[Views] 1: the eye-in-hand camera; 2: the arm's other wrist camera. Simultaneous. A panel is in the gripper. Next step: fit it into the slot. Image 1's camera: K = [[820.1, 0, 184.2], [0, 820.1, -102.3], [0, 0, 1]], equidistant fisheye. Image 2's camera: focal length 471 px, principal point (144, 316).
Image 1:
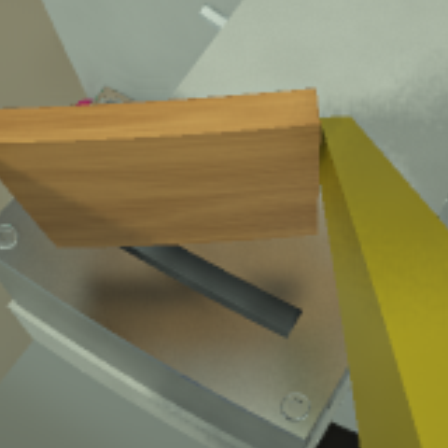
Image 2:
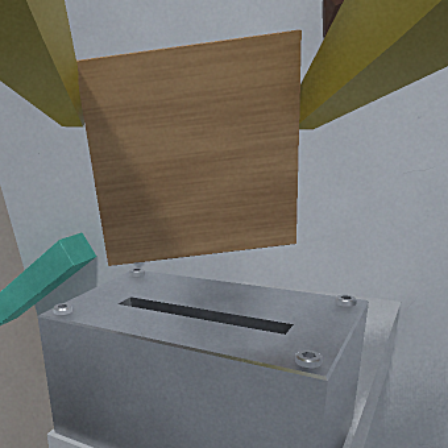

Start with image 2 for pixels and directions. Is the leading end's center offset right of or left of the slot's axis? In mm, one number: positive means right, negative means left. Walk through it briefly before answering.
Leading end at (200, 251), slot at (198, 313)
Gap along the axis ≈ 17.9 mm
Pushed straight in, it lands at (200, 312)
Its miss has a component of 2.0 px right
Scale that way ≈ 3.47 px/mm
Offset = 2.0 / 3.47 = 0.6 mm
=> +0.6
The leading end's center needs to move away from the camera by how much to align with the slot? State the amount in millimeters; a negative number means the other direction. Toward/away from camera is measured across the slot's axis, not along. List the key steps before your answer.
Image 2: leading end at (200, 251), slot at (198, 313)
Image 1: leading end at (184, 230), slot at (186, 267)
Let g be the gap along the axis, d the offset away from image 2's camera, and s the offset to the right in image 2
s ≈ 0.6 mm
In image 2 it looks 17.0 mm out along the axis: 0.93 g + 0.37 d = 17.0
In image 1 it looks 7.4 mm out along the axis: 0.36 g + 0.9 d - 0.24 s = 7.4
Solving: g = 17.8 mm, d = 1.3 mm
=> -1.3
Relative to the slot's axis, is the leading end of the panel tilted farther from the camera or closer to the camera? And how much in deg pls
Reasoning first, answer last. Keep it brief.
If it were straight, the panel would be seen about 75° from end-on
It's seen about 70° from end-on
Its rear end leans 75 - 70 = 5° closer to the camera, so its leading end points farther from the camera
=> 5 degrees farther
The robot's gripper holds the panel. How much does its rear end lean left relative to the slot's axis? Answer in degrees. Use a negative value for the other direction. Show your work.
Leading end at (200, 251)
30 mm back along its center line: (192, 137)
If it were straight, that would be at (199, 136)
The difference has a component of 7.3 px left
At about 4.02 px/mm, that's 7.3 / 4.02 = 1.8 mm
Its rear end leans asin(1.8 / 30) = 3° that way, so its leading end points right
=> +3
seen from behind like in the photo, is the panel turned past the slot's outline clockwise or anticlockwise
anticlockwise
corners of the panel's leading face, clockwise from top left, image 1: (59, 221), (314, 207), (317, 235), (57, 248)
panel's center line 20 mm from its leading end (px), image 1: (169, 194)
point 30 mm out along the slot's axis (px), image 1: (177, 209)
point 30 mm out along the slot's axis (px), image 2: (197, 208)
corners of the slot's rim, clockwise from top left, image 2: (117, 304), (130, 296), (293, 324), (285, 334)
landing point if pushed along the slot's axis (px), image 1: (190, 263)
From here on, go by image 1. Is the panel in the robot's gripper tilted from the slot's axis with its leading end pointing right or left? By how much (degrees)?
5 degrees right
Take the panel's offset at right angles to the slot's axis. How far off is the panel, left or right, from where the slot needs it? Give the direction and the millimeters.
0.8 mm right
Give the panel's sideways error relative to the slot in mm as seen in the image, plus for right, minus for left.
+0.8 mm
